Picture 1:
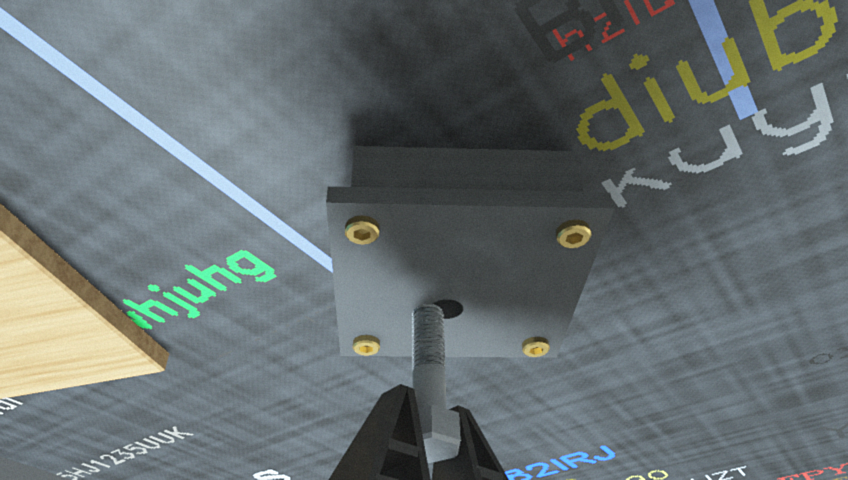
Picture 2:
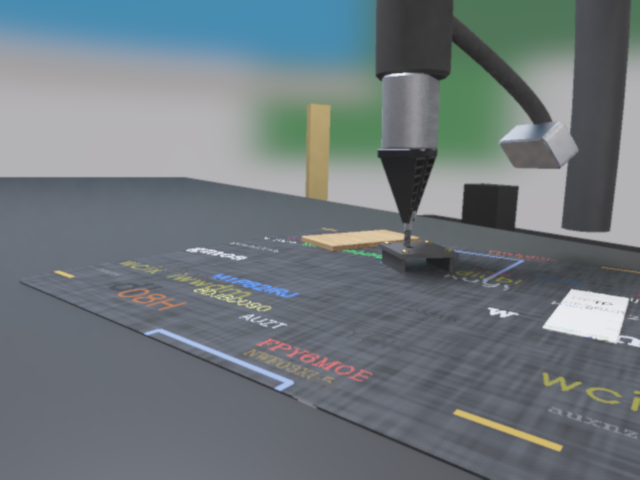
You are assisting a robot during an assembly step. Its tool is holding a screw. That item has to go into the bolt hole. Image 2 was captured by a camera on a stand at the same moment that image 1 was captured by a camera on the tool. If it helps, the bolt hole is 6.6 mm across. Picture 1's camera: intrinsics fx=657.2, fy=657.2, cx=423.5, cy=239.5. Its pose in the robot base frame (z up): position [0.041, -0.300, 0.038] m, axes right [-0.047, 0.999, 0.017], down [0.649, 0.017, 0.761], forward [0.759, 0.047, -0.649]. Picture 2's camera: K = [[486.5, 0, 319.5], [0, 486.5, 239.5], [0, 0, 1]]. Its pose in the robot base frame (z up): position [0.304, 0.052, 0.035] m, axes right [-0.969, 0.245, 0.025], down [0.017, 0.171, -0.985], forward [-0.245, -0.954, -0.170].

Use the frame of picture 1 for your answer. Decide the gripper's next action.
Tilt the screw's tail end 2 deg to the far side, pivoting on its leading end. Move the screw 4 mm right and 1 mm to the near side. Then push it straight in.
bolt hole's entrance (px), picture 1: (446, 309)
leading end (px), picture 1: (427, 312)
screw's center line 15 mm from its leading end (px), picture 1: (429, 382)
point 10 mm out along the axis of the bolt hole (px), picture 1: (448, 355)
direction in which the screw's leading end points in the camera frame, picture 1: [-0.01, -0.73, 0.68]
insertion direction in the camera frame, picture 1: [-0.02, -0.76, 0.65]
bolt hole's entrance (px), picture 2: (409, 247)
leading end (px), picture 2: (406, 246)
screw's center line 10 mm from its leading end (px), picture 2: (407, 233)
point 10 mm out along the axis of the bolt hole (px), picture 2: (410, 234)
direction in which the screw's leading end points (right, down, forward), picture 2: [-0.06, 0.99, 0.15]
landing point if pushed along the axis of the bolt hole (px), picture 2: (406, 246)
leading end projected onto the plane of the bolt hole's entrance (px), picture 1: (427, 311)
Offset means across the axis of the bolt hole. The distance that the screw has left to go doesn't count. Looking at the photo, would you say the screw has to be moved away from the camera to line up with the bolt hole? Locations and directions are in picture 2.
No
